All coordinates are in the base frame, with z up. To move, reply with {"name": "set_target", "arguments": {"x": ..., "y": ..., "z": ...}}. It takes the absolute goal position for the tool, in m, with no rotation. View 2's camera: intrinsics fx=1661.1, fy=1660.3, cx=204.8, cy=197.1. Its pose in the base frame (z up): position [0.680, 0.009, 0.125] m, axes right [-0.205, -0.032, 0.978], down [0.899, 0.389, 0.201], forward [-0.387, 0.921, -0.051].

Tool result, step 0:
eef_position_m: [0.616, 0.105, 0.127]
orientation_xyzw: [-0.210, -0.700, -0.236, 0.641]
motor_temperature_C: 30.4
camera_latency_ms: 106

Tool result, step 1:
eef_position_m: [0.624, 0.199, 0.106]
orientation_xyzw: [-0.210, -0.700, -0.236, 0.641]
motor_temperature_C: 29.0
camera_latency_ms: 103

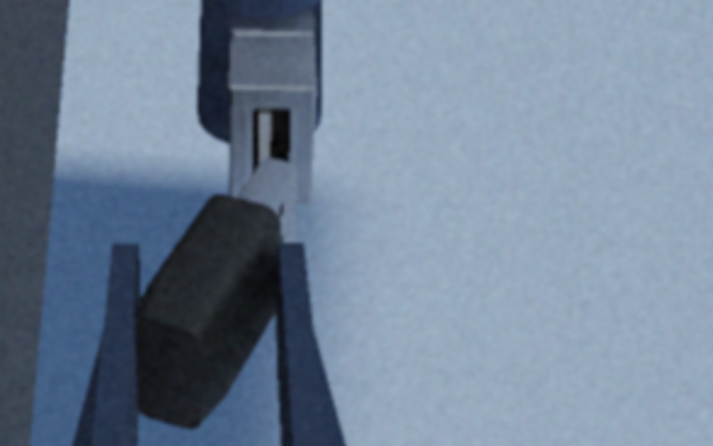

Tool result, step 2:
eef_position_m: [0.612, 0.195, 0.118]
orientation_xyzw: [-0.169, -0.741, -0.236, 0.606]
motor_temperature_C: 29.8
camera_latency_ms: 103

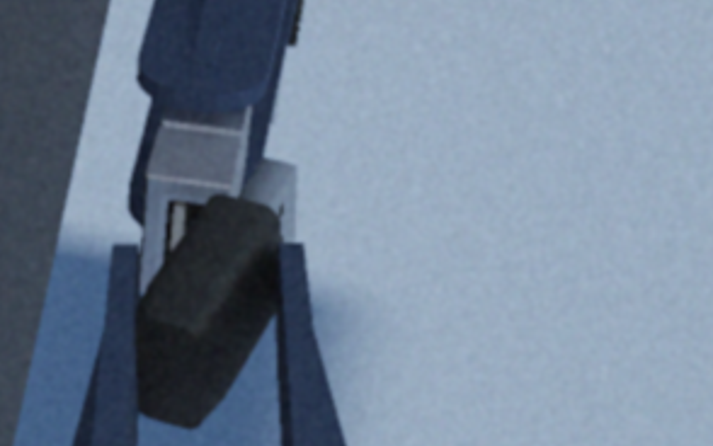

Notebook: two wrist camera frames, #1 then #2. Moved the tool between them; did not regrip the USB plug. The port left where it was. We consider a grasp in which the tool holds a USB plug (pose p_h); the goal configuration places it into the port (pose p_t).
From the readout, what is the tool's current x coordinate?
0.612
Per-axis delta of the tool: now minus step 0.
[-0.004, 0.090, -0.009]
